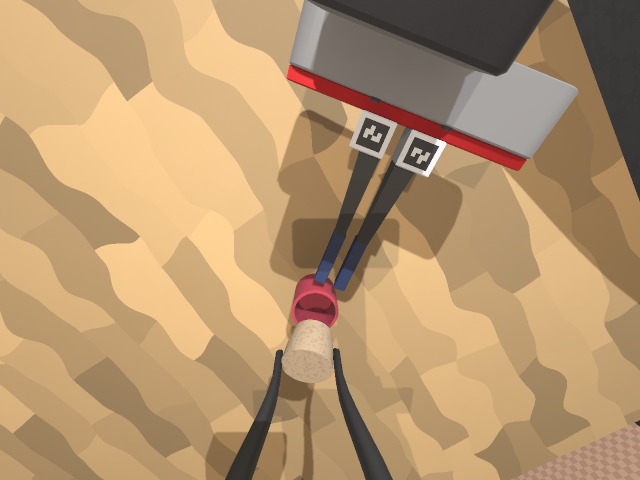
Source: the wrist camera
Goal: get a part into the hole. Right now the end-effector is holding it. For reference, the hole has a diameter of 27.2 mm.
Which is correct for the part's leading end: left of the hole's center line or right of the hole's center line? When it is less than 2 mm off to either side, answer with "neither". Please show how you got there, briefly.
Leading end at x=313, y=333, hole at x=315, y=311
Gap along the axis ≈ 14.1 mm
Pushed straight in, it lands at x=313, y=320
Its miss has a component of 1.6 px left
Scale that way ≈ 1.51 px/mm
Offset = 1.6 / 1.51 = 1.1 mm
So: neither

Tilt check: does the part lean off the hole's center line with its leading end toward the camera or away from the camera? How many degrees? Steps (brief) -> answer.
If it were straight, the part would be seen about 35° from end-on
It's seen about 51° from end-on
Its rear end leans 51 - 35 = 16° away from the camera, so its leading end points toward the camera
So: Toward, 16°

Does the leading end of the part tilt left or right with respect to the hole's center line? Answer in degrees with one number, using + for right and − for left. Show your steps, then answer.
Leading end at x=313, y=333
20 mm back along its center line: x=307, y=362
If it were straight, that would be at x=312, y=355
The difference has a component of 5.1 px left
At about 1.85 px/mm, that's 5.1 / 1.85 = 2.8 mm
Its rear end leans asin(2.8 / 20) = 8° that way, so its leading end points right
So: +8

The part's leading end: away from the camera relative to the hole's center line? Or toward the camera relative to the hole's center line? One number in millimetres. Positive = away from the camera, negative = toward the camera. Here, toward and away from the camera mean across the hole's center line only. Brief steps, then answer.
Leading end at x=313, y=333, hole at x=315, y=311
Gap along the axis ≈ 14.1 mm
Pushed straight in, it lands at x=313, y=320
Its miss has a component of 8.3 px away from the camera
Scale that way ≈ 1.34 px/mm
Offset = 8.3 / 1.34 = 6.2 mm
So: +6.2

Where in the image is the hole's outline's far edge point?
x=314, y=329

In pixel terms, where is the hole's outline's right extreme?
x=335, y=312

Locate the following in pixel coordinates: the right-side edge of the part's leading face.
x=331, y=335
